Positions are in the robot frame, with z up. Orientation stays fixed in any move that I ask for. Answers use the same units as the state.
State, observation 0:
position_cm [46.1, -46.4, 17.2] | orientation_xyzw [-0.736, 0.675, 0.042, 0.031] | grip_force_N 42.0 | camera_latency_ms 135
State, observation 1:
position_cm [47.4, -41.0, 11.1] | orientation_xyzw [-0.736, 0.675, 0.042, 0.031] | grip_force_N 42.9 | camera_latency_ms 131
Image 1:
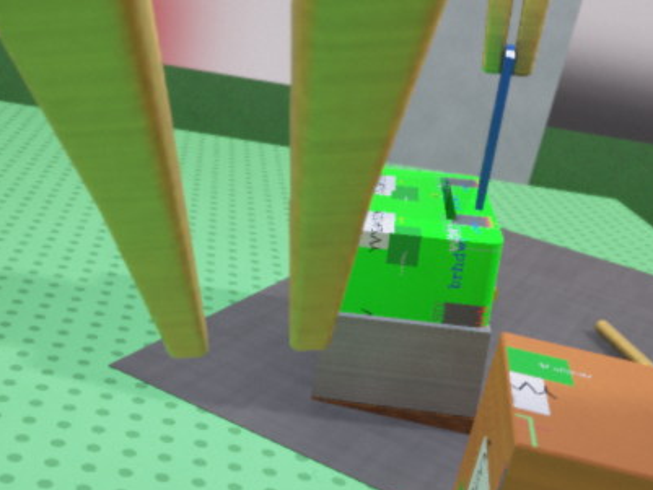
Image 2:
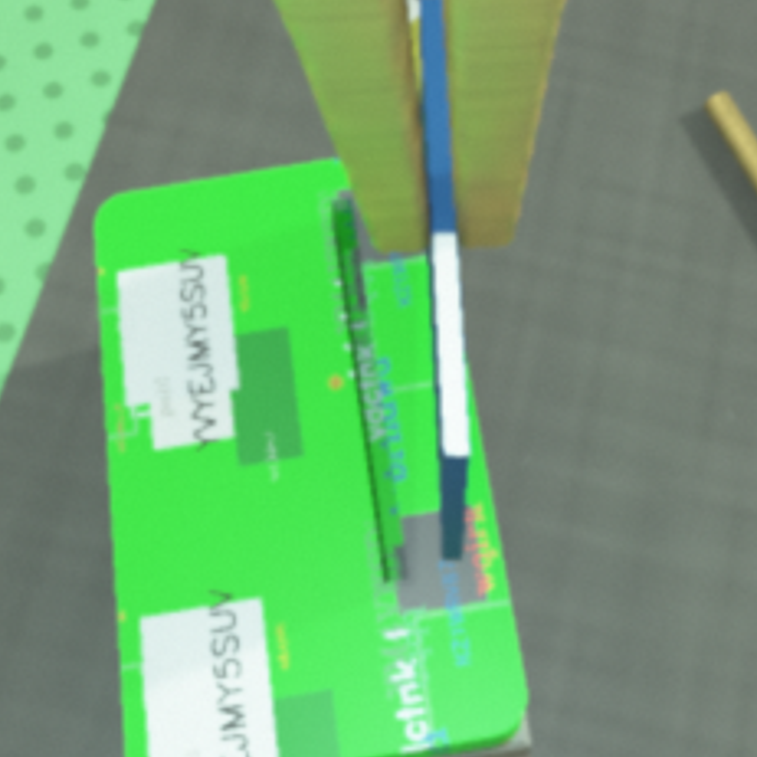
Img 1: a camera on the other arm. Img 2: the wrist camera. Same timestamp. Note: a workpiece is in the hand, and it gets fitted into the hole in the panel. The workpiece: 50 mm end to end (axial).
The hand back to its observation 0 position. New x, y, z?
[46.1, -46.4, 17.2]
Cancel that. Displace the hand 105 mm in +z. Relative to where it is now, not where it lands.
[0.0, 0.0, 10.5]
